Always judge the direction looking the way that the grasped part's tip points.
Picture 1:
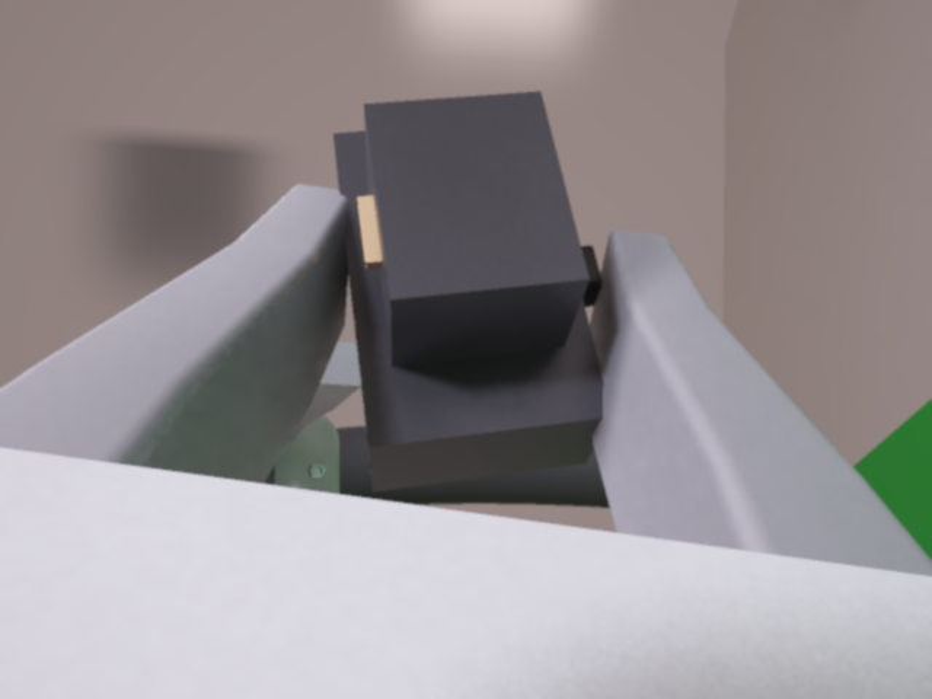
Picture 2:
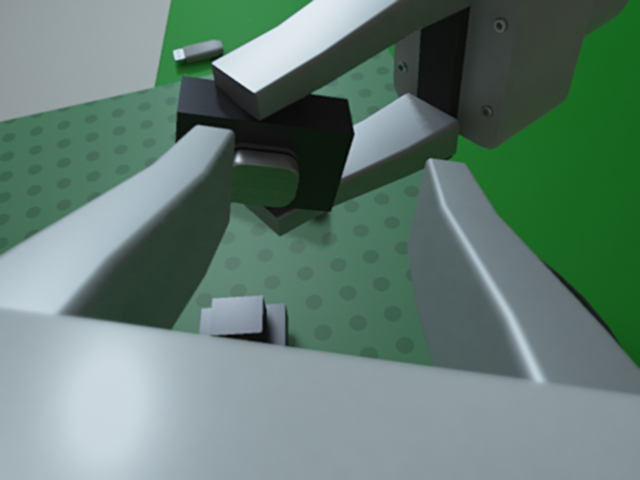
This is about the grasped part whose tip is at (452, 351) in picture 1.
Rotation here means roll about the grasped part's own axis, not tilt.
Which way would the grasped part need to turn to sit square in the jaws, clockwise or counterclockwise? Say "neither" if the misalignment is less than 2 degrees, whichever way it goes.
clockwise

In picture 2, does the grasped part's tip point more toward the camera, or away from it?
toward

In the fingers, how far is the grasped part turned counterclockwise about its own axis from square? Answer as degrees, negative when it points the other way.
16
